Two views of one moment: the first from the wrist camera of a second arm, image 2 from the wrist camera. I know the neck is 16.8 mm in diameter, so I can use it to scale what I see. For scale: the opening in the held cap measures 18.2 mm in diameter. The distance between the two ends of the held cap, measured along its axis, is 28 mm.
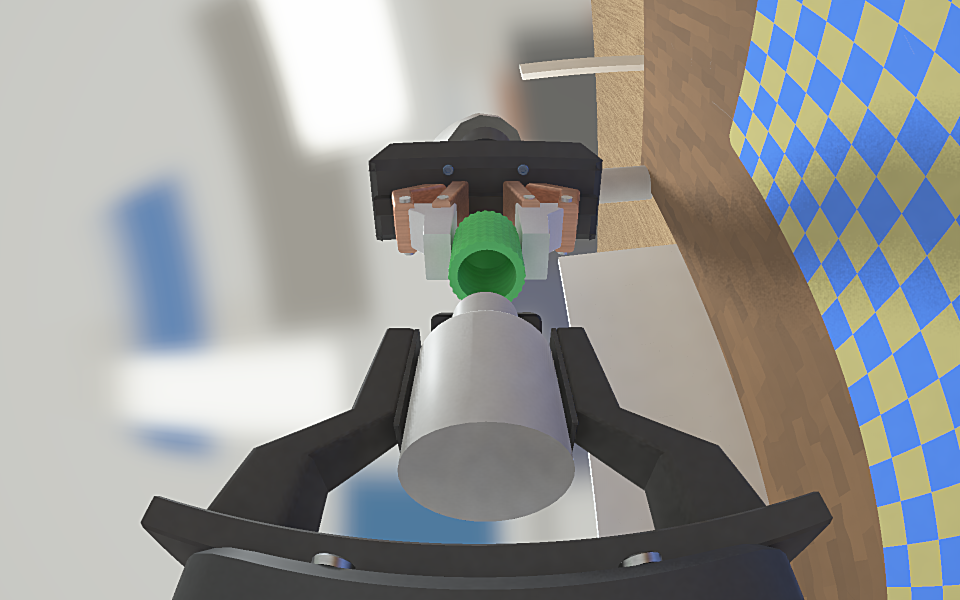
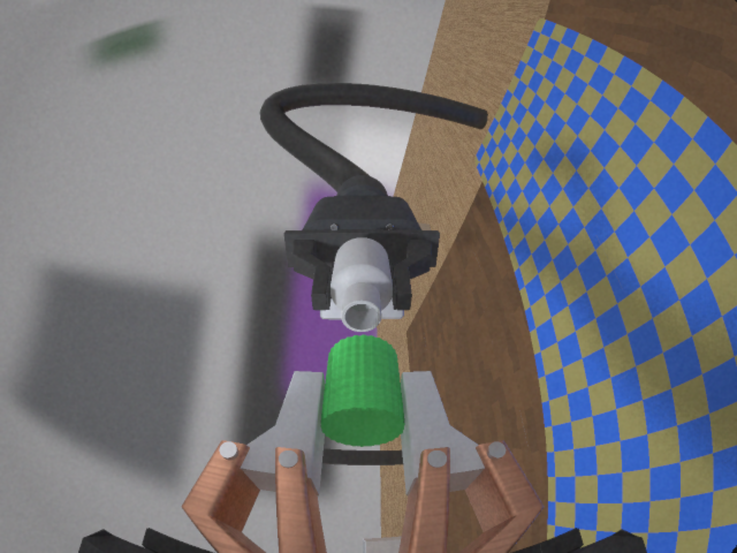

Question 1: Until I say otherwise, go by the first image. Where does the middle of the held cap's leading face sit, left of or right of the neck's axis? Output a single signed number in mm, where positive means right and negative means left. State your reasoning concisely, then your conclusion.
Leading end at (486, 276), neck at (485, 319)
Gap along the axis ≈ 24.2 mm
Pushed straight on, it lands at (487, 320)
Its miss has a component of 2.2 px right
Scale that way ≈ 3.9 px/mm
Offset = 2.2 / 3.9 = 0.6 mm
Answer: 0.6
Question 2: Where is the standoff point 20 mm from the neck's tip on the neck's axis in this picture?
(485, 282)
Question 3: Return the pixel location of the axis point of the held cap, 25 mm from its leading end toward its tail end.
(486, 244)
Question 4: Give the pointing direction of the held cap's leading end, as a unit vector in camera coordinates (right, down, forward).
[0.01, 0.50, -0.87]
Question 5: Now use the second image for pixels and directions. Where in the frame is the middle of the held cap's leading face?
(362, 359)
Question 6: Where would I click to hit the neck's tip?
(361, 317)
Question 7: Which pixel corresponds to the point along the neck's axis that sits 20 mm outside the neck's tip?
(361, 351)
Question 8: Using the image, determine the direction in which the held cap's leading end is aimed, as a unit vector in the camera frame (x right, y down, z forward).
[0.00, -0.50, 0.86]
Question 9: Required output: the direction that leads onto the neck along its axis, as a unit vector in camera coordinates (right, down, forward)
[0.00, -0.50, 0.87]
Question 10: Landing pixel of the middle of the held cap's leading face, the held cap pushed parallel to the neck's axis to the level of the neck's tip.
(362, 316)
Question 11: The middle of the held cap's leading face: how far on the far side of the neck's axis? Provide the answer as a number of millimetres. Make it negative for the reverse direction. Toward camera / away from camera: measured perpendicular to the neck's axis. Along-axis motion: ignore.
-0.3
